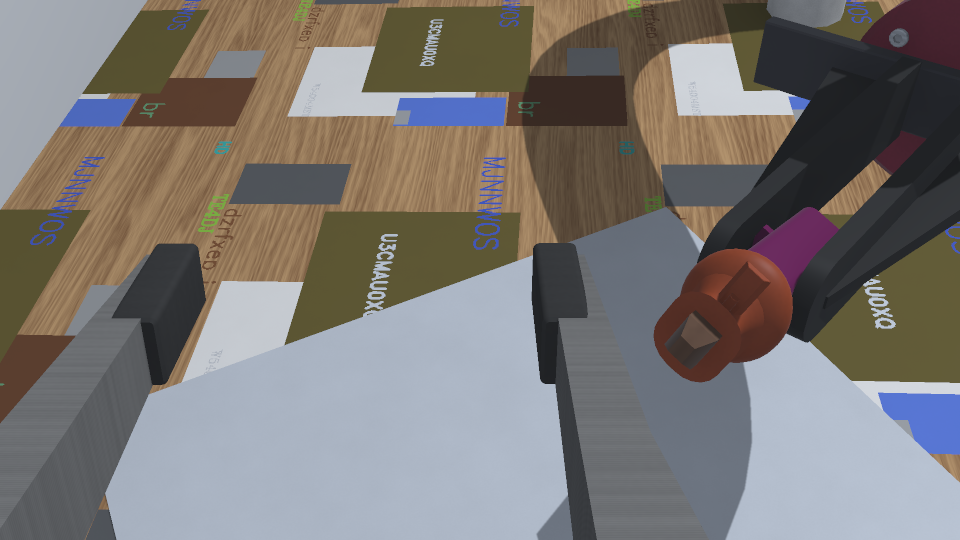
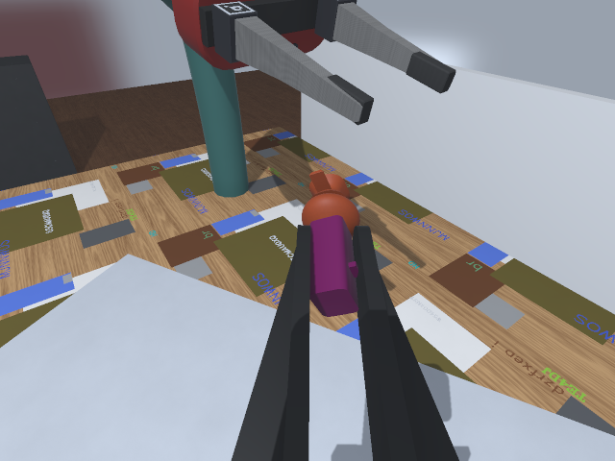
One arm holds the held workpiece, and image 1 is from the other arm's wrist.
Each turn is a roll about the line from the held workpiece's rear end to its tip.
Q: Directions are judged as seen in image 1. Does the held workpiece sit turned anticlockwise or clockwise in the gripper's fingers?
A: Clockwise
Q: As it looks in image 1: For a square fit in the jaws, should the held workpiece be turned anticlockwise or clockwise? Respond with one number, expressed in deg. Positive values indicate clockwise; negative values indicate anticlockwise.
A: -22.2
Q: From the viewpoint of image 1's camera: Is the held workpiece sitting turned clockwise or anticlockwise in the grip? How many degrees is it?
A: 22.2 degrees clockwise
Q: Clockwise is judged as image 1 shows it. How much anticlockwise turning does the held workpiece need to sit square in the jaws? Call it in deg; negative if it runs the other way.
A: 22.2
